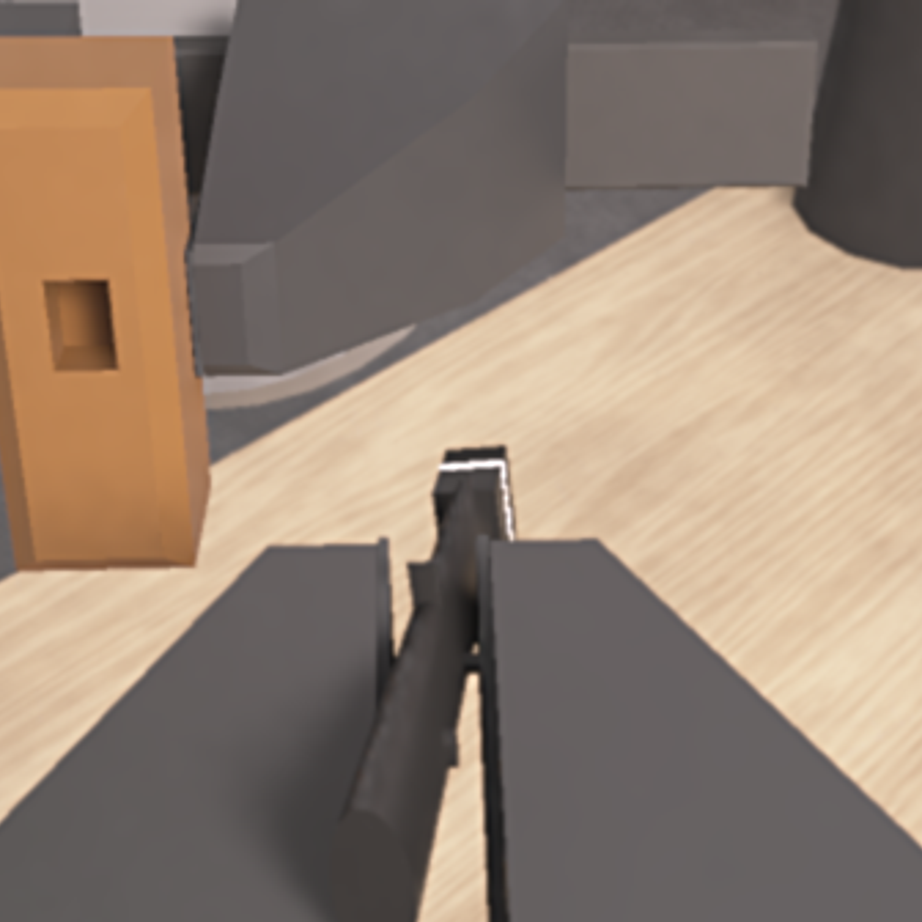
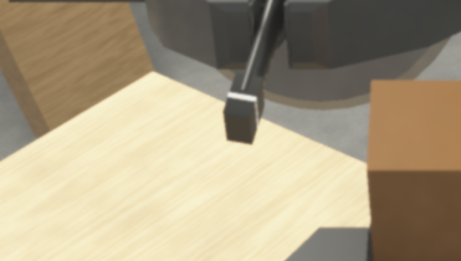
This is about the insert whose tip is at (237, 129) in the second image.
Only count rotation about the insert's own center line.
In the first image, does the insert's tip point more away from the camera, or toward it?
away
